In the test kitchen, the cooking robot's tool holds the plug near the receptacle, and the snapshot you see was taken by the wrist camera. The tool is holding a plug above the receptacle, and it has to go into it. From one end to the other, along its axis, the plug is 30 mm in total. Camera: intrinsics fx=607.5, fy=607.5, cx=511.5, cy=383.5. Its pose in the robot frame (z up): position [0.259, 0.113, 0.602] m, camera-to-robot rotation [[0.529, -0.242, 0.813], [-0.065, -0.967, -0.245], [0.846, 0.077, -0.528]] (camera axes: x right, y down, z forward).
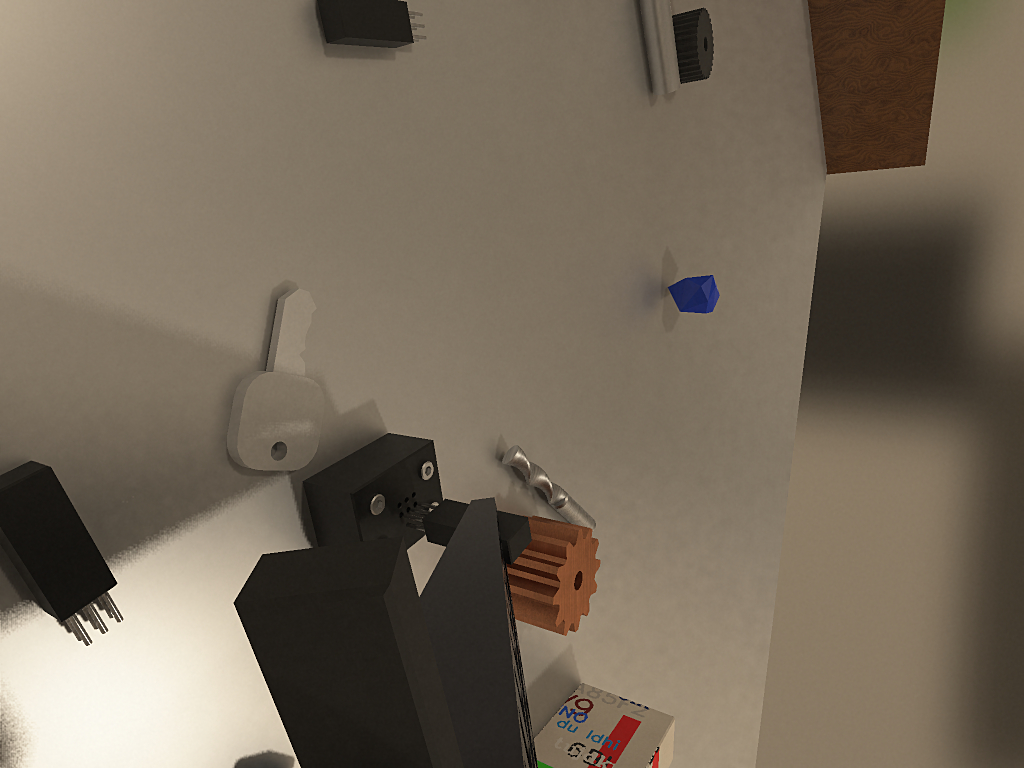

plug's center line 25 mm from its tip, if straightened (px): x=501, y=536
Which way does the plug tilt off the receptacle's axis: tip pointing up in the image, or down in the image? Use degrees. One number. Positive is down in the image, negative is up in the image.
0
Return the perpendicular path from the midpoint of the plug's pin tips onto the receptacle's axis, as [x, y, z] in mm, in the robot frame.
[-0.4, 2.3, 0.0]
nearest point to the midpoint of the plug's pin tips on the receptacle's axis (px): x=411, y=505
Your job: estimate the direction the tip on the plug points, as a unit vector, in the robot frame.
[0.00, 0.00, -1.00]
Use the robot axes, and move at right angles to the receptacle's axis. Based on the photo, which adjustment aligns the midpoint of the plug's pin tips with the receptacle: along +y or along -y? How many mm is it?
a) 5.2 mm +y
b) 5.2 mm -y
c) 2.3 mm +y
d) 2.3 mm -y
c
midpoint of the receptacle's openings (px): x=407, y=504
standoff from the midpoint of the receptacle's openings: 1.0 mm
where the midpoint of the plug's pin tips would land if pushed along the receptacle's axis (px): x=409, y=513
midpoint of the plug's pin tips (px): x=413, y=514
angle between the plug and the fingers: 59 degrees
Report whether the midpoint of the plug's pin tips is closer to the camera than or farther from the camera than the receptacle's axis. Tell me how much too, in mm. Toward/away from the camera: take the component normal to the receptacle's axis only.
farther, 1.6 mm
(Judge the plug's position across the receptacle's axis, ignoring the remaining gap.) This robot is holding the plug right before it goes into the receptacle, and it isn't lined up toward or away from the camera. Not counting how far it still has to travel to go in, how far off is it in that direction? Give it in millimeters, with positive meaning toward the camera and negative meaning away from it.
-1.6 mm
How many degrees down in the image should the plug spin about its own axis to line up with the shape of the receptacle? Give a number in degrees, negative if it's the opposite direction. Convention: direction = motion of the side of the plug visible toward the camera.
-4
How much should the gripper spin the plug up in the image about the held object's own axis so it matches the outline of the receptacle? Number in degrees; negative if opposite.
4
